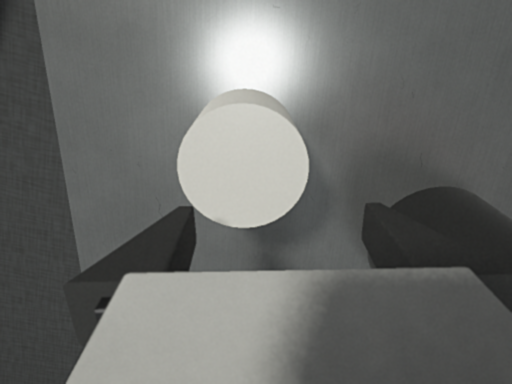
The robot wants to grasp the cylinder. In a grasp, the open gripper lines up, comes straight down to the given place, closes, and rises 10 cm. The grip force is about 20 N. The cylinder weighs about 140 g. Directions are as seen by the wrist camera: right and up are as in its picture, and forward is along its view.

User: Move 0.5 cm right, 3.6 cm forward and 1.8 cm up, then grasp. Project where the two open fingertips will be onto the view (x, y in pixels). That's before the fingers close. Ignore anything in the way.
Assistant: (216, 183) and (351, 181)

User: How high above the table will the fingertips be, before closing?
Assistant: 3.4 cm

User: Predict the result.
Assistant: A finger hits the cylinder on the way in.

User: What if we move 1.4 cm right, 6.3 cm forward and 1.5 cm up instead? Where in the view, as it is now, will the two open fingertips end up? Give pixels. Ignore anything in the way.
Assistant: (236, 190) and (354, 187)

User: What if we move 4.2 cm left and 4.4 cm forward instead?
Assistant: (132, 216) and (262, 214)

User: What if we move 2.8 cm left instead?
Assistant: (129, 224) and (296, 221)

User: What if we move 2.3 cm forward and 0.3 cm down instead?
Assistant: (203, 226) and (348, 223)

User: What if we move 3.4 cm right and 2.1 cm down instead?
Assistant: (274, 274) and (441, 271)

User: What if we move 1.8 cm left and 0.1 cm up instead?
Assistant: (152, 222) and (320, 219)

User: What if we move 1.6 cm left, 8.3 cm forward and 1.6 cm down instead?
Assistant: (192, 236) and (300, 234)
